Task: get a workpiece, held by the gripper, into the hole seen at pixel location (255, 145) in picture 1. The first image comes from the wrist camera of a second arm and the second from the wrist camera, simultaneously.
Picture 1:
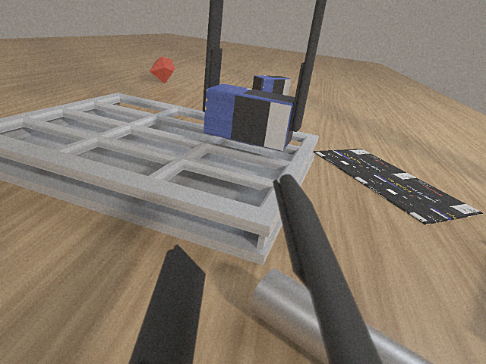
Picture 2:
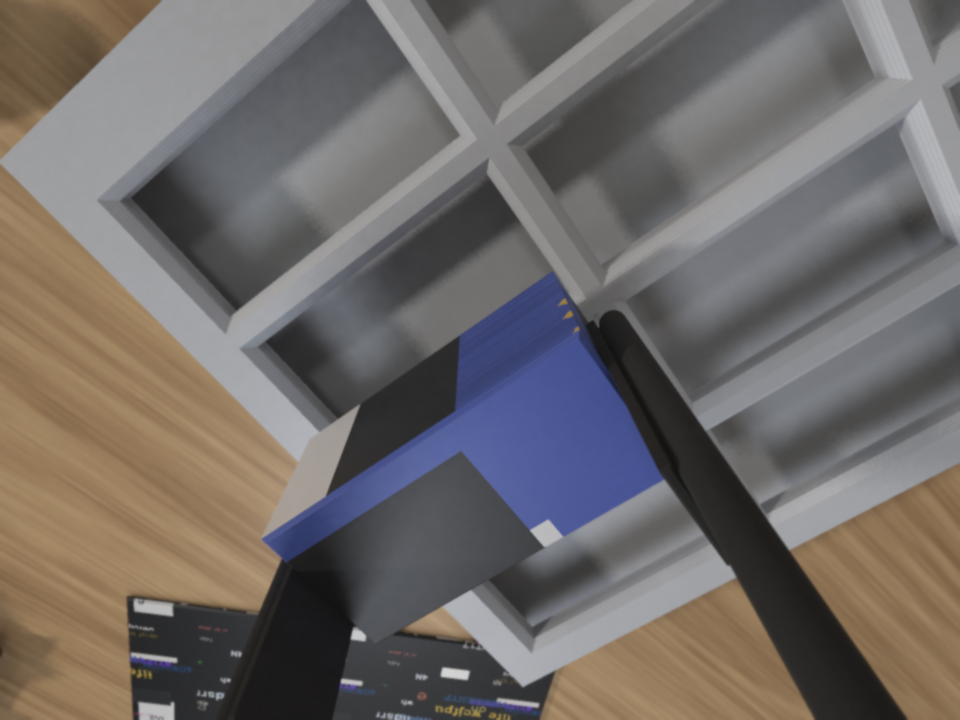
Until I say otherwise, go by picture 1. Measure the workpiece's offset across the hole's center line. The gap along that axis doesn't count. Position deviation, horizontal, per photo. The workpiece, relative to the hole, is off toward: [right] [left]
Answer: Left
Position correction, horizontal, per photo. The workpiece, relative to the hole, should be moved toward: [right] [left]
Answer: Right
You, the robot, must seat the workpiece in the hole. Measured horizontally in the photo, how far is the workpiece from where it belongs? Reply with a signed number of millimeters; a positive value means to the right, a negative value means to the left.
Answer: -5.8 mm
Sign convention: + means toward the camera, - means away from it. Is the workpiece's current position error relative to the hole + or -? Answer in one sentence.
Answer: The error is +.
